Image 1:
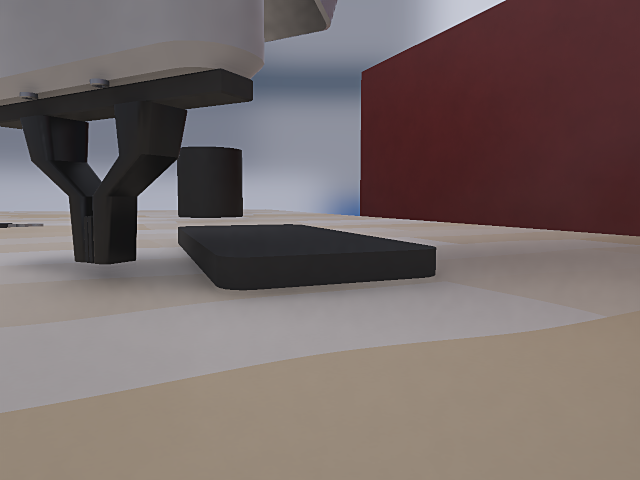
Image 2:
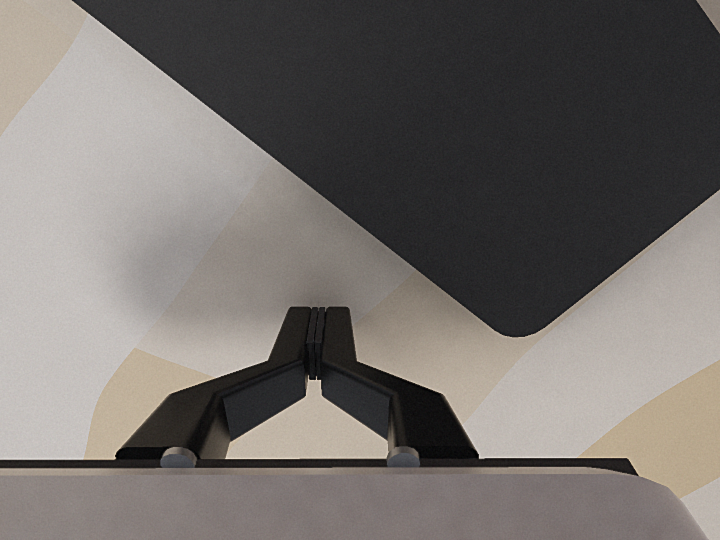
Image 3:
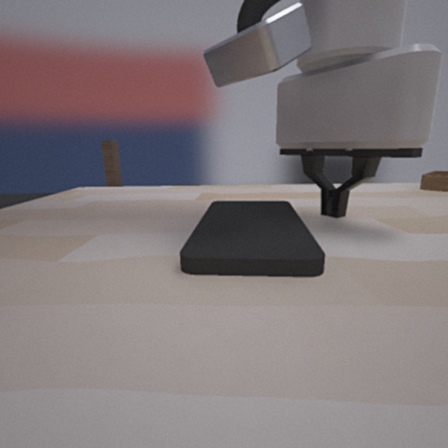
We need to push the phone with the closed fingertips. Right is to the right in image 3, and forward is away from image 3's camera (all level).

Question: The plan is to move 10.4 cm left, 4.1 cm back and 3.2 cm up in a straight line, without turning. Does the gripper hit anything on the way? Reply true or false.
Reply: false
